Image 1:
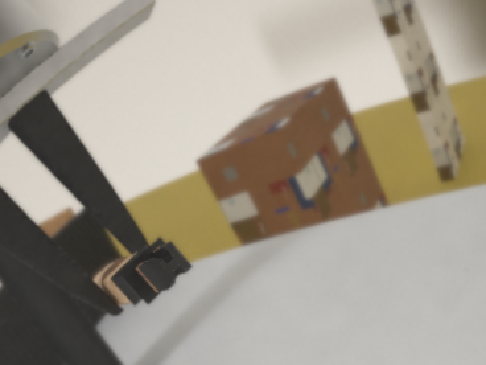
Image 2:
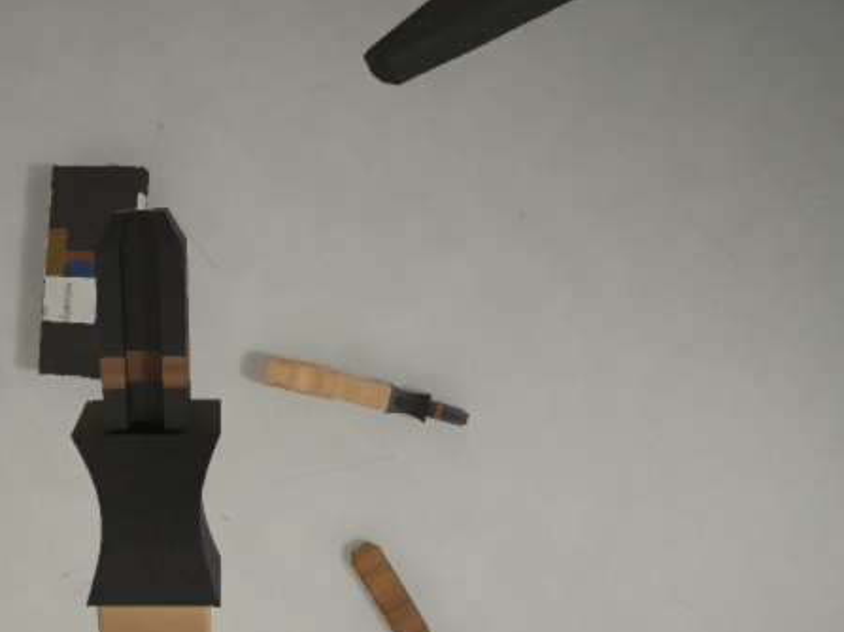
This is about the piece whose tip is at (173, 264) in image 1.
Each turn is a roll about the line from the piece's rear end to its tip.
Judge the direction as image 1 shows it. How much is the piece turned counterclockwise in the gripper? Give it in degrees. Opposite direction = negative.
-3.4

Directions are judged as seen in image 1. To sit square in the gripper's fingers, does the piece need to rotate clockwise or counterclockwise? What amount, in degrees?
counterclockwise, 3.4°
